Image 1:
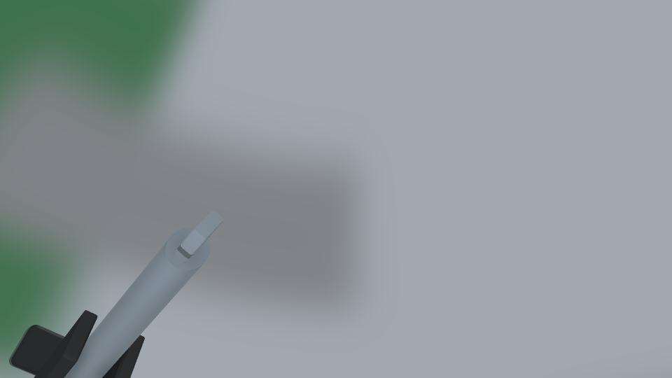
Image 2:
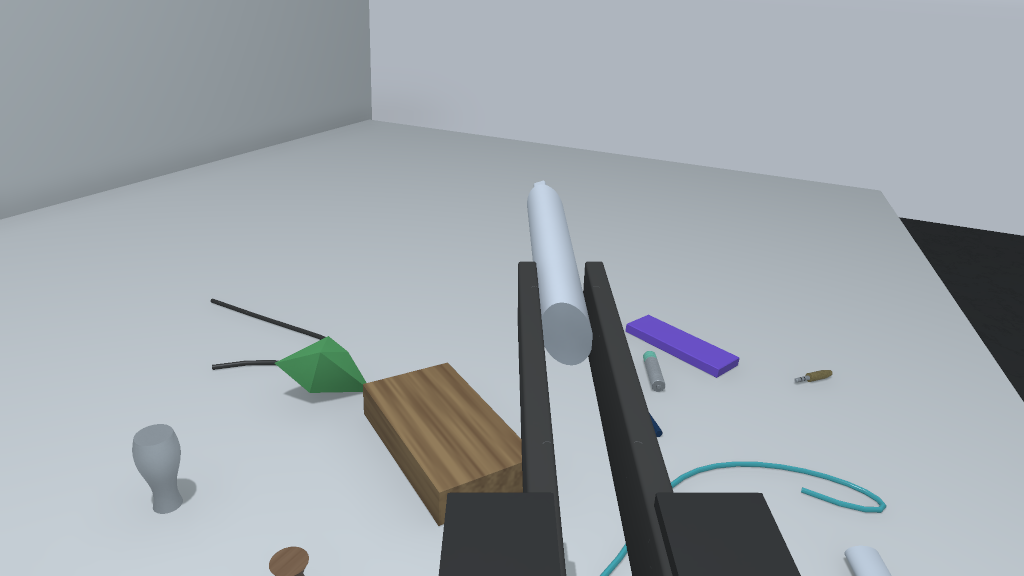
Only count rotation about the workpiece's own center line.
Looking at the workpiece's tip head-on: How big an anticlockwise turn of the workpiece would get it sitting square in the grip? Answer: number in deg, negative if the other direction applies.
+17.6

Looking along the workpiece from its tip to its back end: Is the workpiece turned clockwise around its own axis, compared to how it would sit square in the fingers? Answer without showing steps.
Yes
